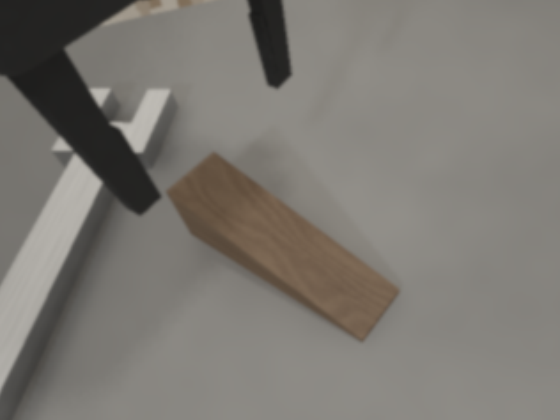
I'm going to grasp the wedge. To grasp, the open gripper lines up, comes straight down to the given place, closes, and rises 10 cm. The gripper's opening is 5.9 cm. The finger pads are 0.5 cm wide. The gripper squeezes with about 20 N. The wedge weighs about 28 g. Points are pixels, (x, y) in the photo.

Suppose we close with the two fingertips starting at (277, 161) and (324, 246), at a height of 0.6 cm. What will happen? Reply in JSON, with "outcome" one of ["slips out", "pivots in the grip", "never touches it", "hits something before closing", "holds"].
{"outcome": "hits something before closing"}
